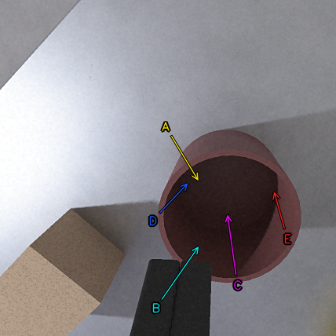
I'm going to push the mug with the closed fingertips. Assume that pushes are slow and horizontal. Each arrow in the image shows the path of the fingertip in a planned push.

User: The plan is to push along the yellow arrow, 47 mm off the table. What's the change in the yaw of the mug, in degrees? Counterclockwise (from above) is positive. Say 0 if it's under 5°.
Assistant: 0
